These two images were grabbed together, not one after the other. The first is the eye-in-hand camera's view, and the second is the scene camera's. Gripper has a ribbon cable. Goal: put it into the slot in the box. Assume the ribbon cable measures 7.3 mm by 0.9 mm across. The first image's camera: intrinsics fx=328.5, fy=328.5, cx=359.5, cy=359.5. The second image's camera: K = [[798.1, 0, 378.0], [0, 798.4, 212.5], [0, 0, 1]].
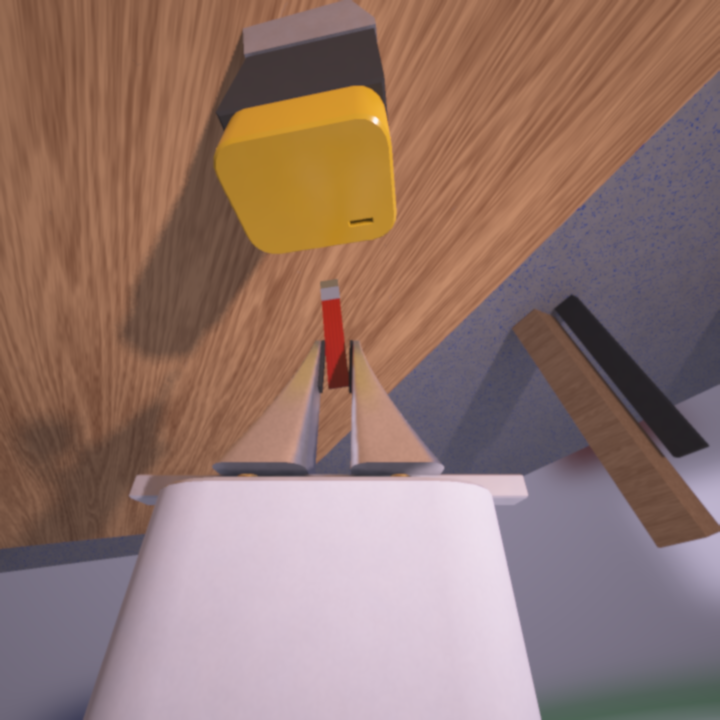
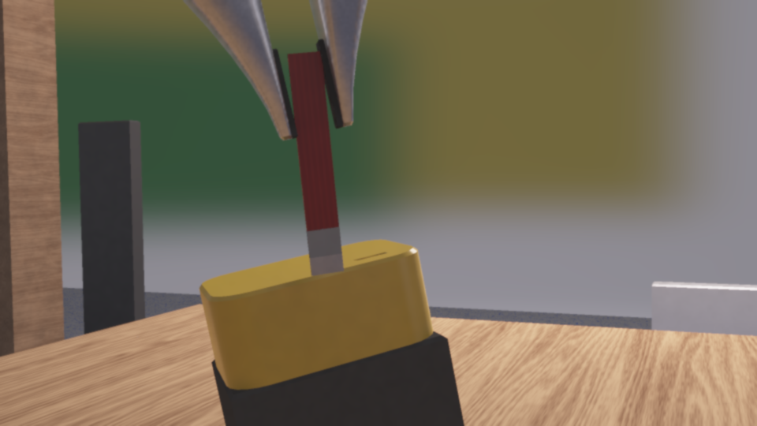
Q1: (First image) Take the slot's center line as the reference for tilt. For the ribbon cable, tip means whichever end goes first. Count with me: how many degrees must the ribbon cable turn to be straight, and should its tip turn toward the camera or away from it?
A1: 4.8 degrees, away from the camera.

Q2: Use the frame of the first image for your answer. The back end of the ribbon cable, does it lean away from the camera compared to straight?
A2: Yes

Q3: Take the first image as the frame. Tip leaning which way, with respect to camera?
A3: Toward the camera.

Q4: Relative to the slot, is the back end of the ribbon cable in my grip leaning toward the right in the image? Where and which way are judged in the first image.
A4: Yes

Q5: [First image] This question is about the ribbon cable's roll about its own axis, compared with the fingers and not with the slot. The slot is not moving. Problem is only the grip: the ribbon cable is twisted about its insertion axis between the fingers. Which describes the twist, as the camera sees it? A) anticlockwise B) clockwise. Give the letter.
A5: A

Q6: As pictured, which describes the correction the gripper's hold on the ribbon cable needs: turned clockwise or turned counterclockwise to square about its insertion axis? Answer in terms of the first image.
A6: It needs to be turned clockwise.

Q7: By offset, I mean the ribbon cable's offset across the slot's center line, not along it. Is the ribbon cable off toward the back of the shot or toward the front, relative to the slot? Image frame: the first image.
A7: Toward the back

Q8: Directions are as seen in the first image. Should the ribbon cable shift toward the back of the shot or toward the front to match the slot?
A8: Toward the front

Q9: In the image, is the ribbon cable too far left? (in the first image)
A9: Yes

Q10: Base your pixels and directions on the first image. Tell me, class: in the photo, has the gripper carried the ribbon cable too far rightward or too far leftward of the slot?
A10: It has carried it too far leftward.

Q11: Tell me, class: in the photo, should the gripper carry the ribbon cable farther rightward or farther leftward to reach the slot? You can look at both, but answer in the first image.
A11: It should carry it farther rightward.
